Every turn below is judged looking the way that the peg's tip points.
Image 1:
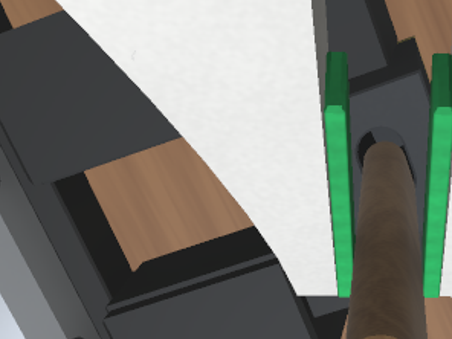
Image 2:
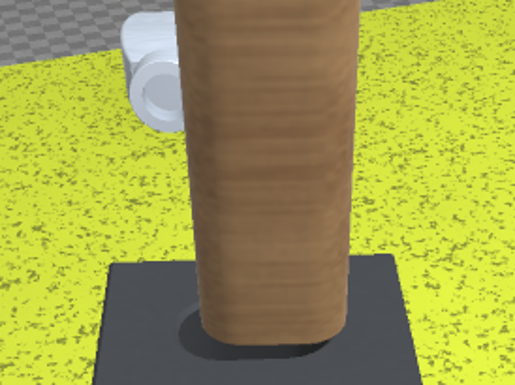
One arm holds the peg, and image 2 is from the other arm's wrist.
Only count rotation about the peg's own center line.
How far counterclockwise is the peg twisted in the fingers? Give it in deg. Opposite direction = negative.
18
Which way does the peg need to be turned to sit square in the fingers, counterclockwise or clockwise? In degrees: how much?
Clockwise, 18°
